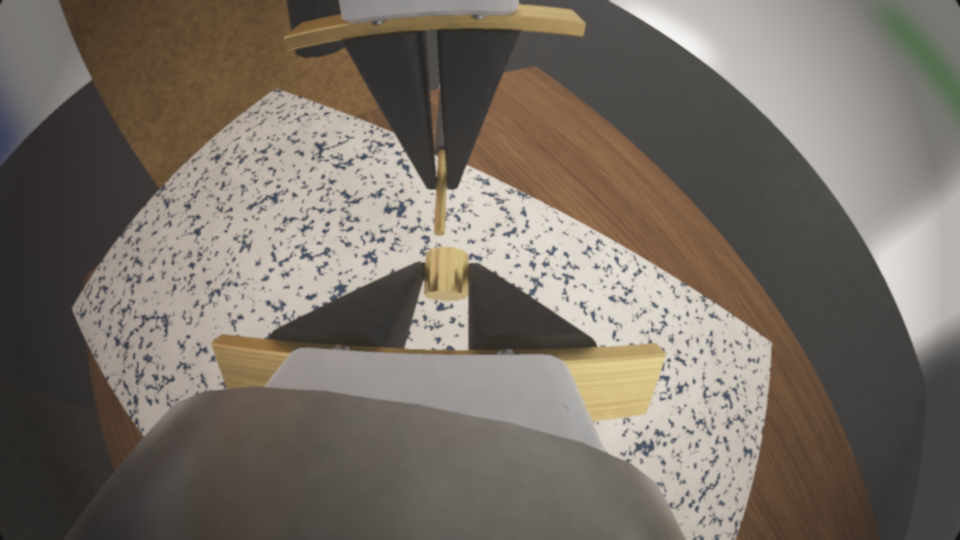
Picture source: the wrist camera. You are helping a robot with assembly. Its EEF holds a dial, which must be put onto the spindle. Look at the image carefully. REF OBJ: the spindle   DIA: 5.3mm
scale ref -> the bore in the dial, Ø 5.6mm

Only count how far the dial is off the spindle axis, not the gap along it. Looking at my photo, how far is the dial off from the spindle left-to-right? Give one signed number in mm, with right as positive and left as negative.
+3.8 mm
